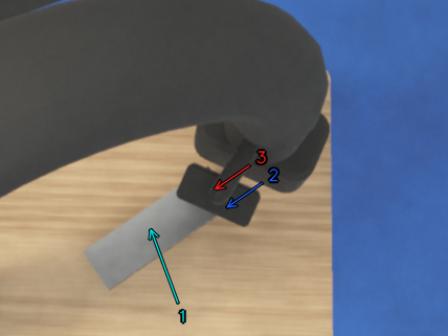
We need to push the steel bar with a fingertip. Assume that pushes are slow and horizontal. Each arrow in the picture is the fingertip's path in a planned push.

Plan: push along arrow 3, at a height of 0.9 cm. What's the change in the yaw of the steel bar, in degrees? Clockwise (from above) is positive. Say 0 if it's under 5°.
0
